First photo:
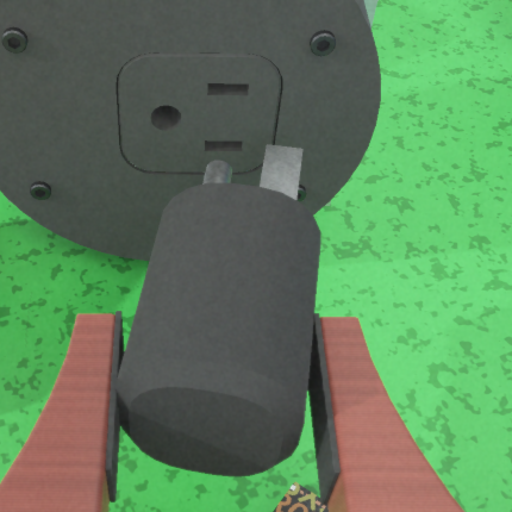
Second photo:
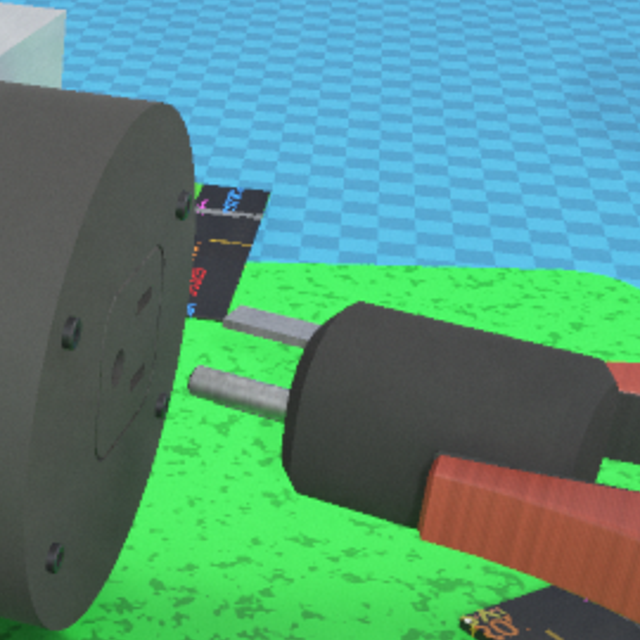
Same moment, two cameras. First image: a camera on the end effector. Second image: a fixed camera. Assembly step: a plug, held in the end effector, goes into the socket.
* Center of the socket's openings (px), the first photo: (198, 118)
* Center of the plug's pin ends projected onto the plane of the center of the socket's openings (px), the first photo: (249, 137)
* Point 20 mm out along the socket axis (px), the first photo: (199, 193)
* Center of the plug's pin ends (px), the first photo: (251, 172)
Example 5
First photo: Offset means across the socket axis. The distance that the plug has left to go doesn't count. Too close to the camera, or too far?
Too far.
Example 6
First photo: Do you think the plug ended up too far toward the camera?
No
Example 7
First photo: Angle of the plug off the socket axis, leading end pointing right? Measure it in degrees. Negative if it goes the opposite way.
10
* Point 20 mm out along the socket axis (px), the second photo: (265, 378)
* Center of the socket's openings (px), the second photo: (130, 352)
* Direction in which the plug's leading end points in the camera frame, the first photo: [0.19, -0.78, 0.60]
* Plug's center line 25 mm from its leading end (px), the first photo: (233, 275)
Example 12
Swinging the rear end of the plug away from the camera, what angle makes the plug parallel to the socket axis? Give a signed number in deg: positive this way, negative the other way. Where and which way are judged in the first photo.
1
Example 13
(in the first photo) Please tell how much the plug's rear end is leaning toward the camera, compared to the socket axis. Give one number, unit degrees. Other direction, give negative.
1
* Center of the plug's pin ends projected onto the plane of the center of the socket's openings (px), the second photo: (147, 353)
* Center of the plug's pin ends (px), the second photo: (210, 365)
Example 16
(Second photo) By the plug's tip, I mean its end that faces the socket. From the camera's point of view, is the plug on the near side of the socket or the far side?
The far side.
